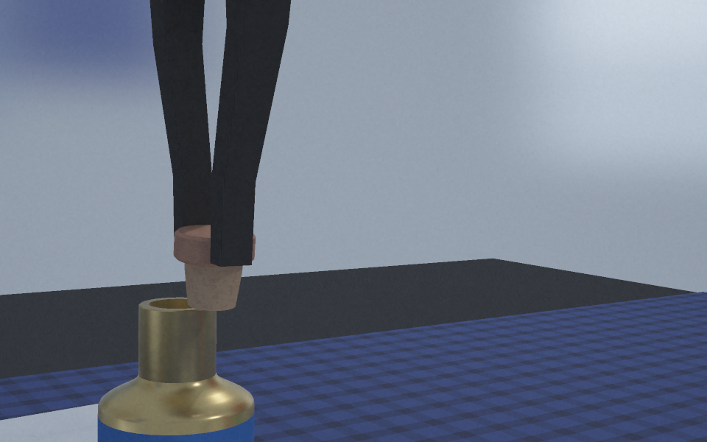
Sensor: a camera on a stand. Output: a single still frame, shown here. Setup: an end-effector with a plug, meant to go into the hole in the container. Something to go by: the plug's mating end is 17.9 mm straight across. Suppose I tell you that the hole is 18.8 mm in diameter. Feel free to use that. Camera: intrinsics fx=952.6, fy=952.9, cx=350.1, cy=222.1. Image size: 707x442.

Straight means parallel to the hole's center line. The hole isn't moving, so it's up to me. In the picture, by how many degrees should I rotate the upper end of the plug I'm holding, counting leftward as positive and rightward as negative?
2°

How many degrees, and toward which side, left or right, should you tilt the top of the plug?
2 degrees, left

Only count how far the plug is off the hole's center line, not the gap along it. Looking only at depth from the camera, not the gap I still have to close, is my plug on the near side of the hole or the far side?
It's on the near side.

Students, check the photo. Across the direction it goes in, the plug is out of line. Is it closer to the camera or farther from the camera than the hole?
Closer

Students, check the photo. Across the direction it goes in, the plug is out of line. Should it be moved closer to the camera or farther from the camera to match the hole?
Farther

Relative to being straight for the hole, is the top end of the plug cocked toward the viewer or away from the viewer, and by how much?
Toward the viewer, 4°

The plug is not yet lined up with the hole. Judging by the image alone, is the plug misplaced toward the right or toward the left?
Toward the right

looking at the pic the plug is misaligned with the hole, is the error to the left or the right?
to the right
